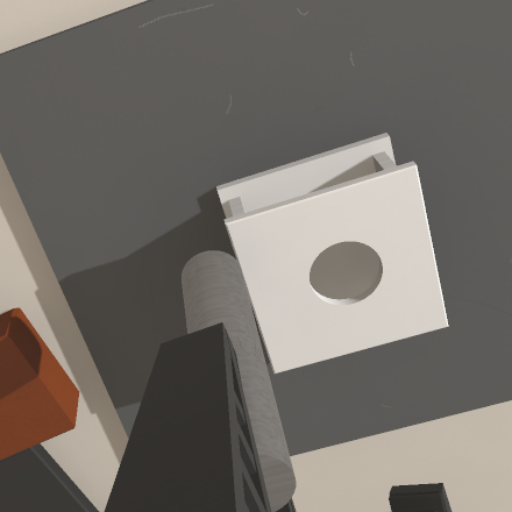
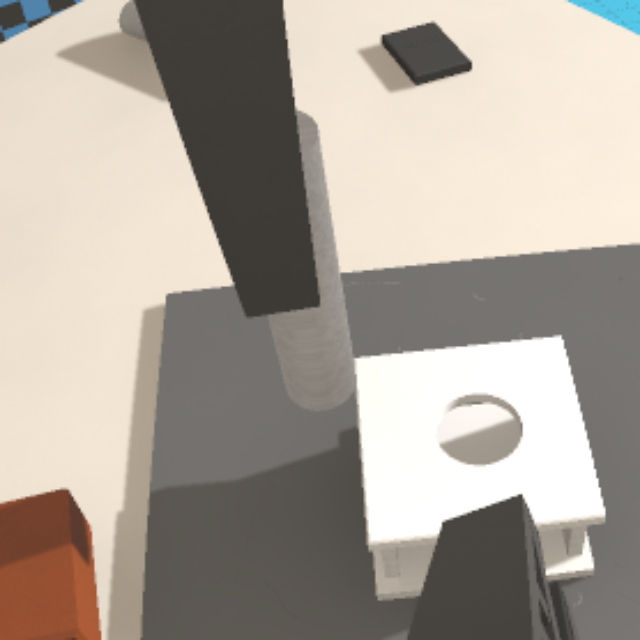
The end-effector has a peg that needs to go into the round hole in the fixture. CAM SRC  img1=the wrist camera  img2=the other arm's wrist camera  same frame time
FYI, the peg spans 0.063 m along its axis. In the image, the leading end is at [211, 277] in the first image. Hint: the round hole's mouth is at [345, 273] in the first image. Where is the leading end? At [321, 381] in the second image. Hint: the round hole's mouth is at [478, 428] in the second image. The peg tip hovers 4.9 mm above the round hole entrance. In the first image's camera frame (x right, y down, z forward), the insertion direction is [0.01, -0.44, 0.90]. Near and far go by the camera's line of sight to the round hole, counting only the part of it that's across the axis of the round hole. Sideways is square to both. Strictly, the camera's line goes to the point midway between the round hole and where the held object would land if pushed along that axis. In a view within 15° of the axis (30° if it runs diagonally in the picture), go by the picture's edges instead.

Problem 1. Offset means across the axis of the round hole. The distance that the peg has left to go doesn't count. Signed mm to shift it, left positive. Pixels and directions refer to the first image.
-29.5 mm
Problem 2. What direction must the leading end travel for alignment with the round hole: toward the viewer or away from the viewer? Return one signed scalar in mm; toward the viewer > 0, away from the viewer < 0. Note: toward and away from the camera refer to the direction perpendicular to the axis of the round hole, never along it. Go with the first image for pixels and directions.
-13.1
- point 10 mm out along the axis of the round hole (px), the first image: [356, 295]
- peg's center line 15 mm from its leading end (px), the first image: [218, 314]
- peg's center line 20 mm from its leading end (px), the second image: [307, 317]
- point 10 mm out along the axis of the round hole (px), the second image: [478, 397]
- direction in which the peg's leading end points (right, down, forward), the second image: [0.06, 0.59, 0.81]
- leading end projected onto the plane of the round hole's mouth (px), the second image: [324, 396]
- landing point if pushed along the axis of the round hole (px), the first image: [210, 267]
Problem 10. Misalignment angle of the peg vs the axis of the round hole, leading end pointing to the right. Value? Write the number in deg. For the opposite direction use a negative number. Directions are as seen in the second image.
0
